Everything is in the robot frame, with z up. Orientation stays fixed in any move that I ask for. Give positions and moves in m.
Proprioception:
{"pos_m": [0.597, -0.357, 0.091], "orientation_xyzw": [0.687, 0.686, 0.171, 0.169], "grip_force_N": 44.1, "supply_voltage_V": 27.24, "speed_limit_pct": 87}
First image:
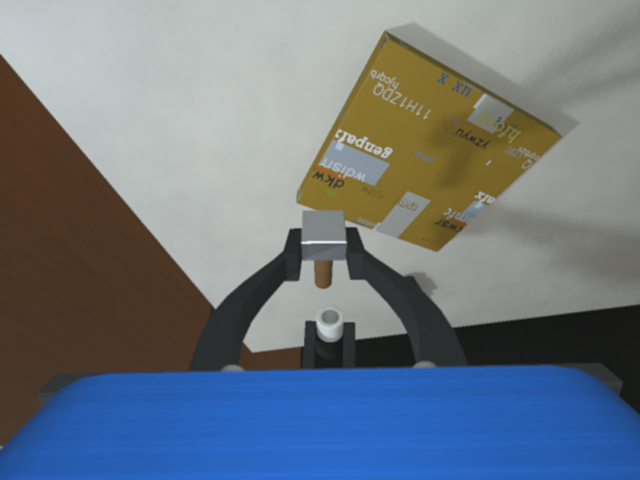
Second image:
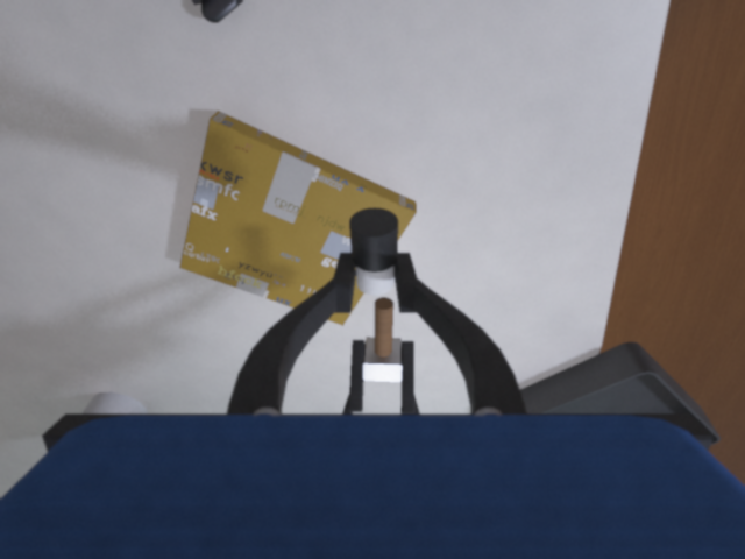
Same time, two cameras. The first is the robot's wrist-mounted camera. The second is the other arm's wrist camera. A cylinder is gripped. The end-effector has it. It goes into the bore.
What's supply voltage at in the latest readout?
27.24 V
